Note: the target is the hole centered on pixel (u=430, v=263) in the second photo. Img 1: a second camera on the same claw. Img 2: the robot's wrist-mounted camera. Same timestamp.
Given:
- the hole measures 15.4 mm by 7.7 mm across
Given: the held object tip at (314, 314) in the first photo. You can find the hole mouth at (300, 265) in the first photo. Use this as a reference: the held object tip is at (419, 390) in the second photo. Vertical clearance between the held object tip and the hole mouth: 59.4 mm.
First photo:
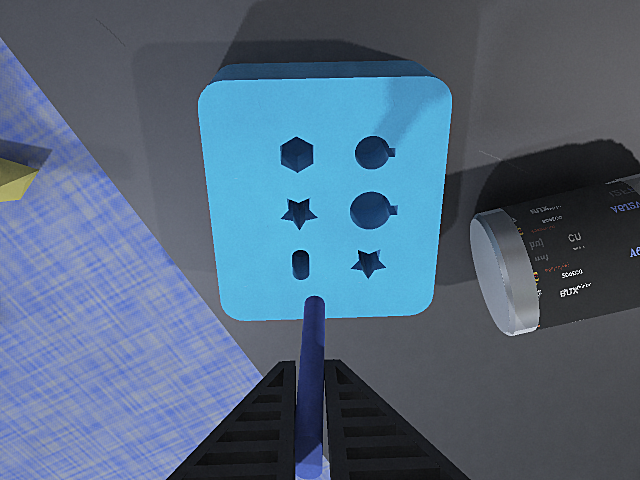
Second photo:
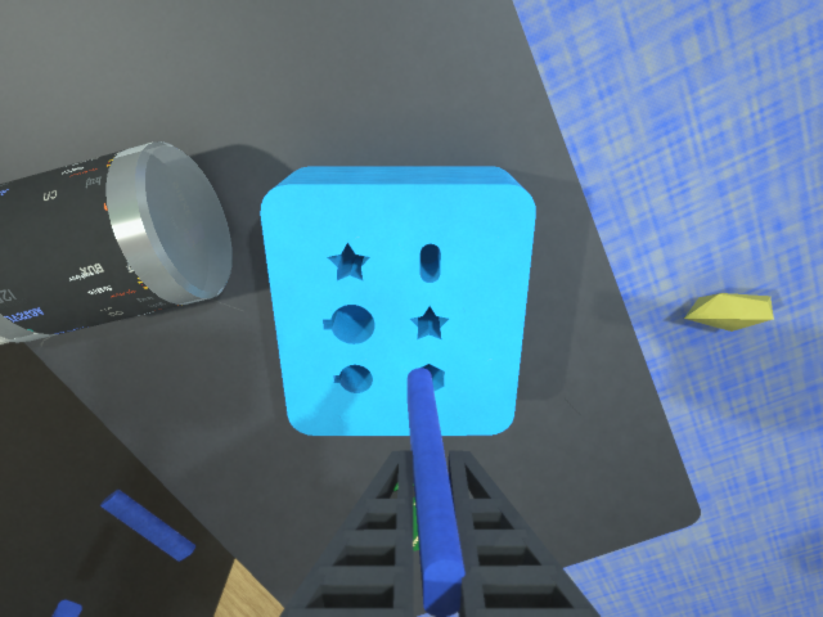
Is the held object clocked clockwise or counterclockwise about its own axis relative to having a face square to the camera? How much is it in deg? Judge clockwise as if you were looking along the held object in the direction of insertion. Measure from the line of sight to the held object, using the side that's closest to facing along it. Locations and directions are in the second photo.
clockwise, 6 degrees
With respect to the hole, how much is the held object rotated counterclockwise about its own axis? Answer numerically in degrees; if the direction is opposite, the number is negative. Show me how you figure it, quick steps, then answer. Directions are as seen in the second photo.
Across its leading end, its midline runs from (407, 390) to (431, 389)
Matched to the hole, that would run from (407, 390) to (431, 389)
So it's rolled about 0°
Answer: 0
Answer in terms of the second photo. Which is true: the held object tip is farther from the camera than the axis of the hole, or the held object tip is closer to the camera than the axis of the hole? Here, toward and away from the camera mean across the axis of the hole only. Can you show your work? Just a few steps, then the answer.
The second photo: leading end at (419, 390), hole at (430, 263)
The first photo: leading end at (314, 314), hole at (300, 265)
Let g be the gap along the axis, d the offset away from the second photo's camera, and s the offset to the right in the second photo
s ≈ -5.8 mm
In the second photo it looks 34.1 mm out along the axis: 0.34 g + 0.94 d + 0.04 s = 34.1
In the first photo it looks 16.2 mm out along the axis: 0.5 g - 0.86 d + 0.07 s = 16.2
Solving: g = 59.2 mm, d = 15.1 mm
Answer: farther
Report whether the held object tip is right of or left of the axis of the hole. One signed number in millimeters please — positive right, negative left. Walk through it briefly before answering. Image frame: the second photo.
Leading end at (419, 390), hole at (430, 263)
Gap along the axis ≈ 59.4 mm
Pushed straight in, it lands at (417, 301)
Its miss has a component of 15.3 px left
Scale that way ≈ 2.65 px/mm
Offset = 15.3 / 2.65 = 5.8 mm
Answer: -5.8
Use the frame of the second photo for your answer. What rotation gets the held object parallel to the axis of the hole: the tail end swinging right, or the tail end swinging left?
left
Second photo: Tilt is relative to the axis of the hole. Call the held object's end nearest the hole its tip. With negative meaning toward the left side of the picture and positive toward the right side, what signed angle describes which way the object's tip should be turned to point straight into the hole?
+3°
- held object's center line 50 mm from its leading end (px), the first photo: (309, 432)
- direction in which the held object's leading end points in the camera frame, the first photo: [0.02, -0.46, 0.89]
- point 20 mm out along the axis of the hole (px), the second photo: (432, 284)
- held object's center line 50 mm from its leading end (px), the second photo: (438, 549)
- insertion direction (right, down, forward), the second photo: [0.00, -0.42, 0.91]
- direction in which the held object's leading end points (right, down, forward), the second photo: [-0.06, -0.42, 0.90]
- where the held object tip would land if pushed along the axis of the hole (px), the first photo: (311, 233)
